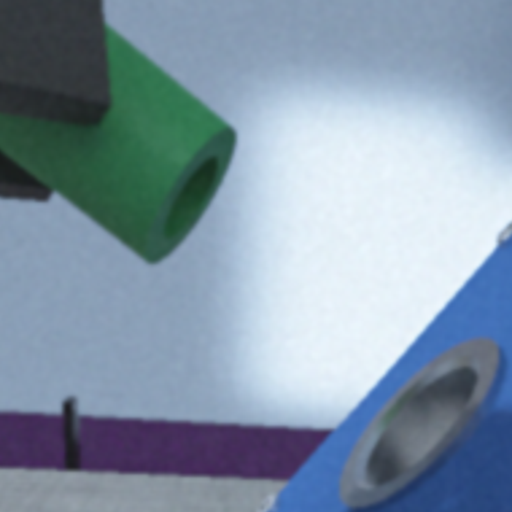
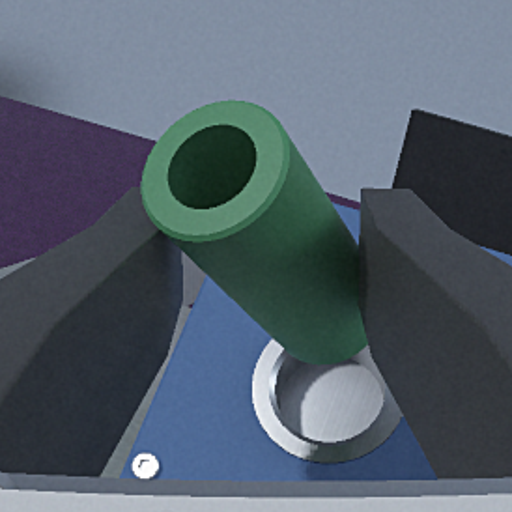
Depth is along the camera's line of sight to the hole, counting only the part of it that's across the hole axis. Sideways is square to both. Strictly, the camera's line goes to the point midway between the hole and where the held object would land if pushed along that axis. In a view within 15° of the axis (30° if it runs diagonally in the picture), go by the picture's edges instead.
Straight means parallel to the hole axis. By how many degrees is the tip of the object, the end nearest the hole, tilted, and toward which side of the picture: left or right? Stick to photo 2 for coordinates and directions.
15° to the right
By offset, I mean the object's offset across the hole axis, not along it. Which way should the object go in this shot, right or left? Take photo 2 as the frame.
It should go left.
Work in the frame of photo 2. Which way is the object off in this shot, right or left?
It's off to the right.
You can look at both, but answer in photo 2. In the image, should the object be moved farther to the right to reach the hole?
No
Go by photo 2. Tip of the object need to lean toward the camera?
No
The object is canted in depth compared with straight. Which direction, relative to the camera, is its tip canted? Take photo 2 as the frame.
Toward the camera
